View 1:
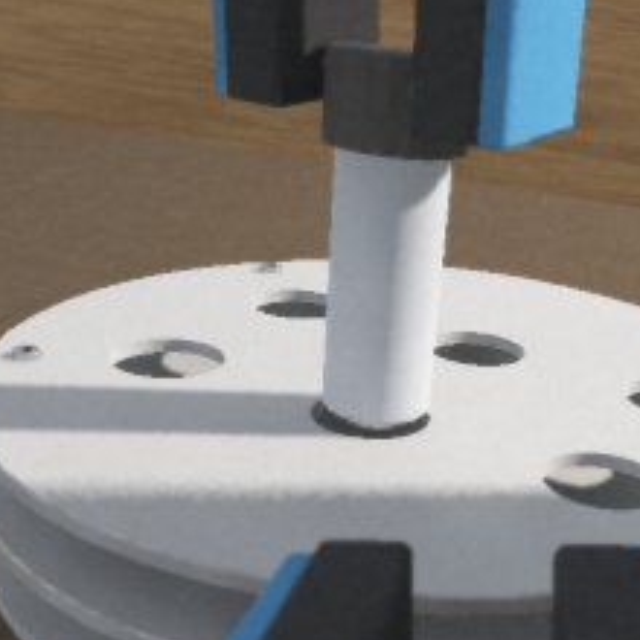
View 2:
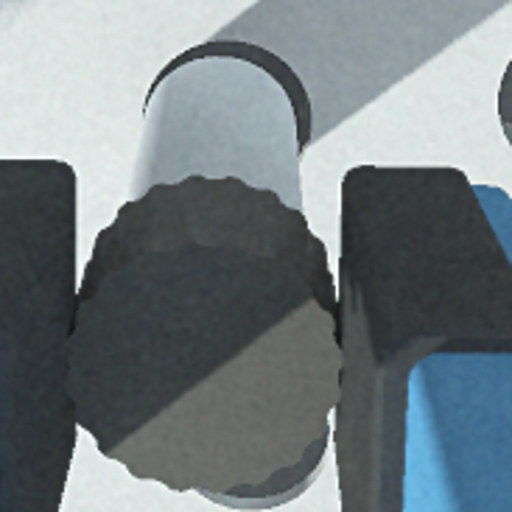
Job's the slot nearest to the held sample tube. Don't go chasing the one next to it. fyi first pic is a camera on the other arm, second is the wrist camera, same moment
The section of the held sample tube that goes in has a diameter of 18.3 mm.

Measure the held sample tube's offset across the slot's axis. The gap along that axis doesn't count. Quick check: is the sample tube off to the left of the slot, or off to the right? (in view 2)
It's off to the left.

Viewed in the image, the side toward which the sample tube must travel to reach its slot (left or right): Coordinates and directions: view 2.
Right
